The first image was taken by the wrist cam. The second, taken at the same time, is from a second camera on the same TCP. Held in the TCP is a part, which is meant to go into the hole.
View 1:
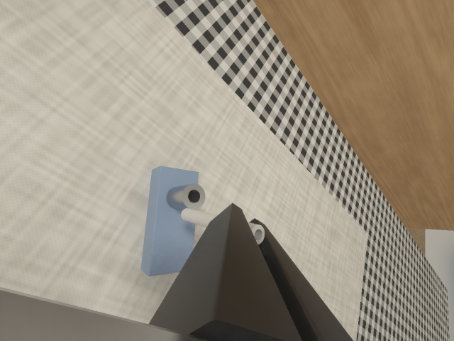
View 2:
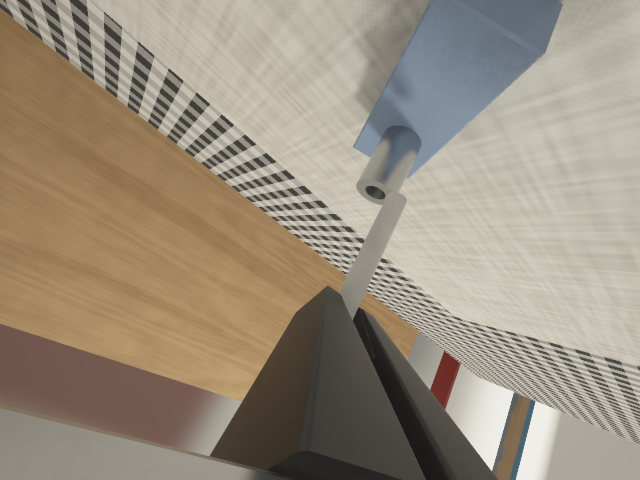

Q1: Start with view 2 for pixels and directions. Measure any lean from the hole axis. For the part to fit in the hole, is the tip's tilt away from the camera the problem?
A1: Yes
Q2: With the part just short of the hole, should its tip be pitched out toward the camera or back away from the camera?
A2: Out toward the camera
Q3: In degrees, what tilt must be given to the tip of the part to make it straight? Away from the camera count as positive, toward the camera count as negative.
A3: -6°
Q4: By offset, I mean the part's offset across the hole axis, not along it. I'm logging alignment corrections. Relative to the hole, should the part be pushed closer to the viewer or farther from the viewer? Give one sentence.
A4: It should be pushed farther from the viewer.
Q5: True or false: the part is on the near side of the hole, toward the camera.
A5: True
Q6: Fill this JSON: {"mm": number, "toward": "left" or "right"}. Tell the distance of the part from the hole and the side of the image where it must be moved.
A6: {"mm": 8.4, "toward": "left"}
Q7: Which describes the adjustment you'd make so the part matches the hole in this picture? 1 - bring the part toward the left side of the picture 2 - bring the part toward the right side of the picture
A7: 1
